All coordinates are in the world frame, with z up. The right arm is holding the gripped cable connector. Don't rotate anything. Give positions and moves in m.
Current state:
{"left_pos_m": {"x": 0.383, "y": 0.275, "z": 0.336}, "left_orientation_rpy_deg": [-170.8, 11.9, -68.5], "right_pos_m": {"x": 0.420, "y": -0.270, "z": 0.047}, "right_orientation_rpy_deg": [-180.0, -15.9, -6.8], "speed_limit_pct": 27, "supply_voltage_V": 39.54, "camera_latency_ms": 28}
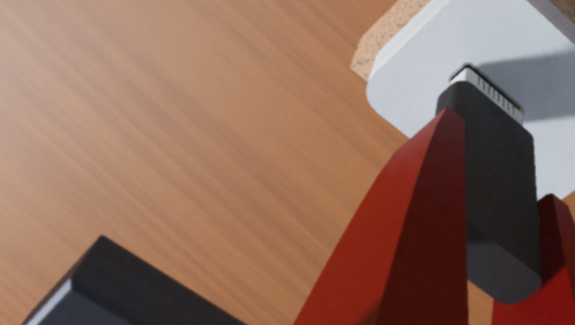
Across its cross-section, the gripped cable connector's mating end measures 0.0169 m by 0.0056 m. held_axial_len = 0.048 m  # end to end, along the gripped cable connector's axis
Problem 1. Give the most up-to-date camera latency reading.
28 ms

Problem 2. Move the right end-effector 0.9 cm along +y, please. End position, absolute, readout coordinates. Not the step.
{"x": 0.420, "y": -0.261, "z": 0.047}
